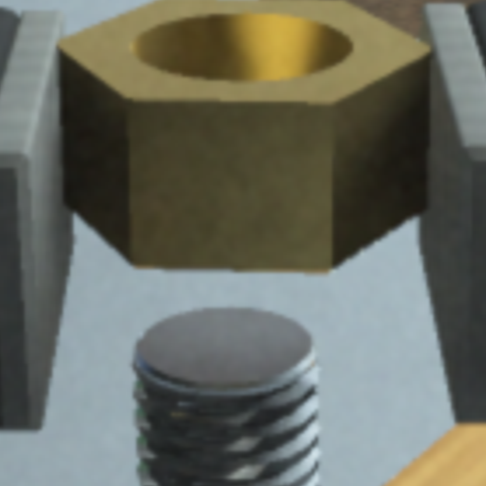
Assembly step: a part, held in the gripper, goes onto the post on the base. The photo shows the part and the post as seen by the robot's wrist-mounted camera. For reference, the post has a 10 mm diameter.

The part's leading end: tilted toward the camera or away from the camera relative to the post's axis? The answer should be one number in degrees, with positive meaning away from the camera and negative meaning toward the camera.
0
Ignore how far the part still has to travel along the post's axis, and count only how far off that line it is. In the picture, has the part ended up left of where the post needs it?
No
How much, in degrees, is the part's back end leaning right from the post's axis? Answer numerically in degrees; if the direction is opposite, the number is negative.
+1
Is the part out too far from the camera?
No
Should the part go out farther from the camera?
Yes
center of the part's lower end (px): [243, 208]
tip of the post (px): [225, 343]
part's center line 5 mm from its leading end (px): [242, 113]
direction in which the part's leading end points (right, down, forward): [0.00, 0.94, 0.35]
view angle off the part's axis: 68 degrees
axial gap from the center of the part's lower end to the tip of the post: 9 mm
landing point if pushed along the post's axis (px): [245, 364]
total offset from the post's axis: 3 mm
